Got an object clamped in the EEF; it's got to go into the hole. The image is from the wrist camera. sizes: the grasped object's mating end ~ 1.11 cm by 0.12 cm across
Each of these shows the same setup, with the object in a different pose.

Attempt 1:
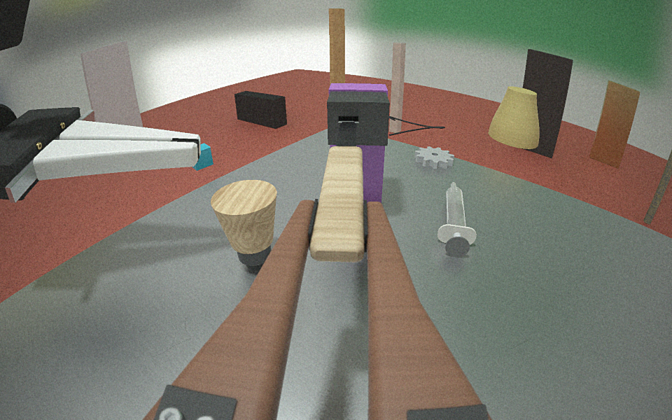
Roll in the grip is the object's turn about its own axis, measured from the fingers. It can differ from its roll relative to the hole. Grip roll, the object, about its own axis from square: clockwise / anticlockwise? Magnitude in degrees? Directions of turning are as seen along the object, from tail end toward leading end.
0°
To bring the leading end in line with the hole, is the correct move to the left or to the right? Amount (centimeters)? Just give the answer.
0.00 cm
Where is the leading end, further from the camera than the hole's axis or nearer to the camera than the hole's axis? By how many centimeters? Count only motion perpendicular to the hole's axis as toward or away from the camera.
0.00 cm
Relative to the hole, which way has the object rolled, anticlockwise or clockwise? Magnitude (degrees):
0°
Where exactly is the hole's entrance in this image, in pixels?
(348, 119)

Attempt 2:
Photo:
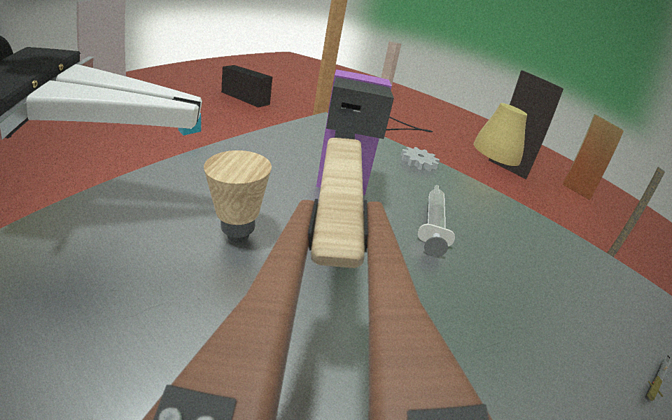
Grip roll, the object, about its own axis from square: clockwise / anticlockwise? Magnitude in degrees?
Clockwise, 5°
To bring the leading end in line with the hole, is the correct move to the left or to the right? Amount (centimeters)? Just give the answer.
Right, 0.31 cm
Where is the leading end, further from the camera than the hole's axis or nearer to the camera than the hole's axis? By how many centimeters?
Nearer, 0.24 cm
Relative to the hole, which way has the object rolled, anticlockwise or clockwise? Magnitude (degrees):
Anticlockwise, 5°
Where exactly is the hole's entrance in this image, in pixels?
(351, 107)

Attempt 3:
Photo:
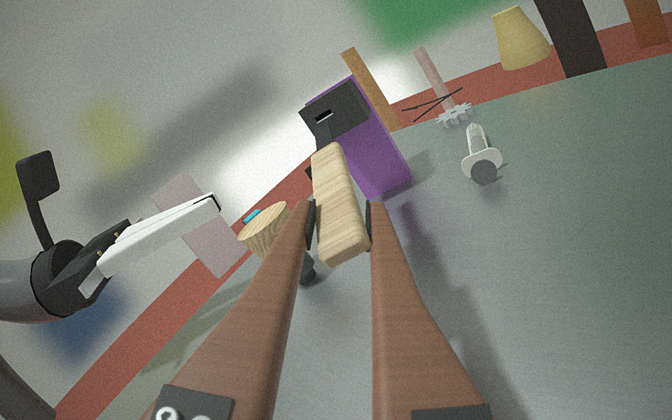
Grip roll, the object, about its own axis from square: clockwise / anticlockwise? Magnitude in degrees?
Anticlockwise, 31°
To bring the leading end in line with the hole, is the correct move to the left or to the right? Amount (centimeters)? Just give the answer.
Left, 0.20 cm
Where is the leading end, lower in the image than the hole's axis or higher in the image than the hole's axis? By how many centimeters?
Lower, 0.06 cm
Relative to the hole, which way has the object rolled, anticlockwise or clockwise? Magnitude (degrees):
Clockwise, 1°
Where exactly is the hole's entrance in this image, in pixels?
(323, 115)

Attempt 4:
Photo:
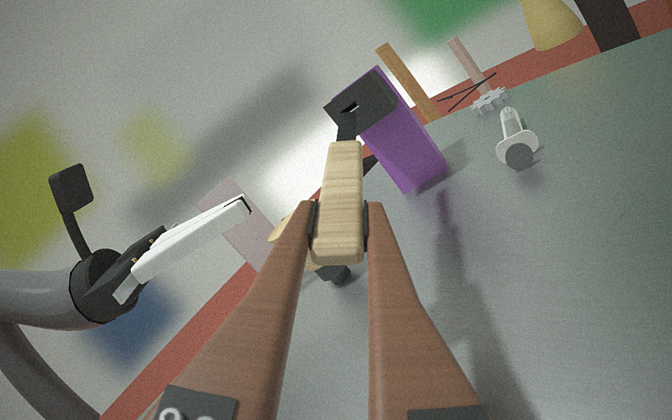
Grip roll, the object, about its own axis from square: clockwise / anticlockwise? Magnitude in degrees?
Anticlockwise, 6°
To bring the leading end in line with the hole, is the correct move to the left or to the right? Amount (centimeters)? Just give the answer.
Left, 0.28 cm
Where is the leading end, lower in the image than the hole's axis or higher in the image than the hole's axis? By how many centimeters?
Higher, 0.13 cm
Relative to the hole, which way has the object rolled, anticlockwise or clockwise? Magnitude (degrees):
Clockwise, 34°
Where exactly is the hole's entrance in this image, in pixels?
(348, 109)

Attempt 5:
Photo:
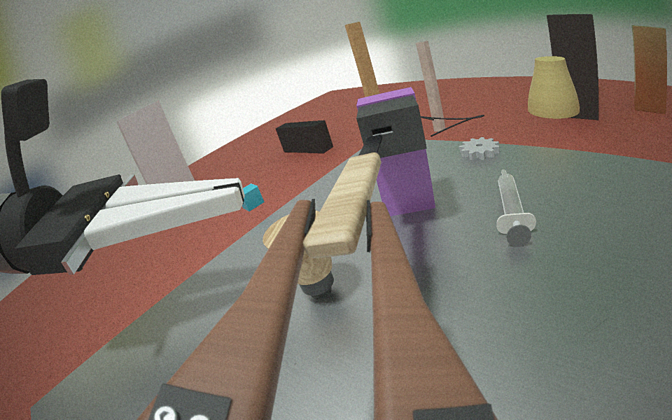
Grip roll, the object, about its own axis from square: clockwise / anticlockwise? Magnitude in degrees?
Anticlockwise, 17°
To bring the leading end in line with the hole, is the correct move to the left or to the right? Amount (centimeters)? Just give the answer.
Right, 0.44 cm
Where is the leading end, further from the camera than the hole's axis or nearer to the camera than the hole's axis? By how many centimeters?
Further, 0.28 cm
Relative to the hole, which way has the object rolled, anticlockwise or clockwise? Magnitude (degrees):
Anticlockwise, 2°
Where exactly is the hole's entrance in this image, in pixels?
(381, 130)

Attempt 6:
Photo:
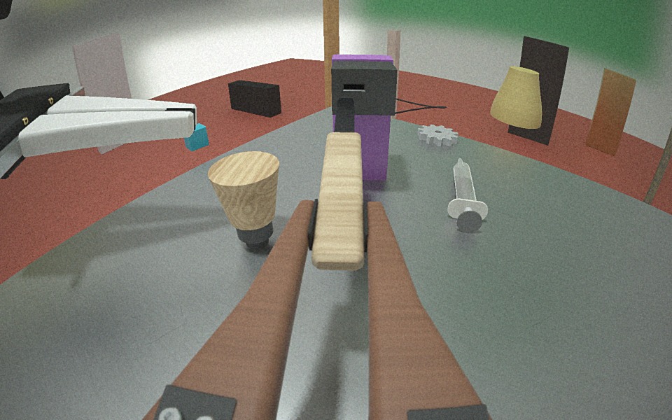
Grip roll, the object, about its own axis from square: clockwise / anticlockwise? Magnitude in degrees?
0°
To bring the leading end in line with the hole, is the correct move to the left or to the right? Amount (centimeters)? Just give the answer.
Right, 0.53 cm
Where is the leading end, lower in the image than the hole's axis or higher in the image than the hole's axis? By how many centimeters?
Lower, 0.66 cm
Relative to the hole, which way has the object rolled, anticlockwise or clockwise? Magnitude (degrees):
0°
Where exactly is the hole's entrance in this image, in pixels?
(354, 87)

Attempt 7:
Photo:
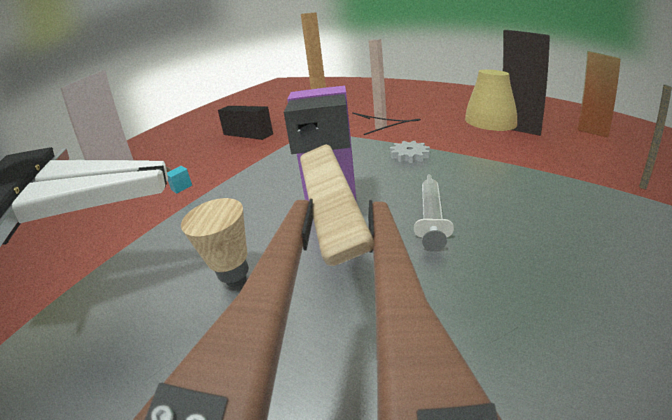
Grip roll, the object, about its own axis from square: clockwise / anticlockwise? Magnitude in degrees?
Anticlockwise, 20°
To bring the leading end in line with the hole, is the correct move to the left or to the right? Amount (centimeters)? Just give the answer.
Right, 0.07 cm
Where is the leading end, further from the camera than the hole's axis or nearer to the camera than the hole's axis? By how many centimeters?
Nearer, 0.20 cm
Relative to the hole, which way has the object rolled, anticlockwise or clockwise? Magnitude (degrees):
Anticlockwise, 15°
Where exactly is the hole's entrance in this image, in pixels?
(307, 126)

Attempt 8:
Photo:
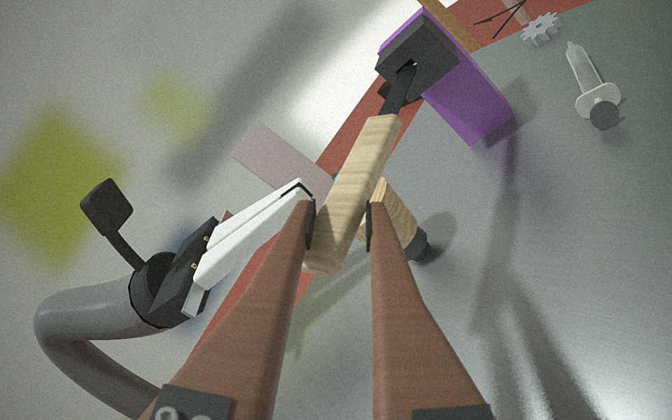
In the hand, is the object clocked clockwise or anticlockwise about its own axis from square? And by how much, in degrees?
Anticlockwise, 28°
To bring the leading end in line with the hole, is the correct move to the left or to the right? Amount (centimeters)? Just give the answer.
Left, 0.28 cm
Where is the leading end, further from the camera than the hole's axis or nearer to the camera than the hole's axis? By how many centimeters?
Nearer, 0.34 cm
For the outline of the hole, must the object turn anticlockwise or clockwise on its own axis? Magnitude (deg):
Anticlockwise, 25°
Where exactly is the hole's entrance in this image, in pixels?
(405, 67)
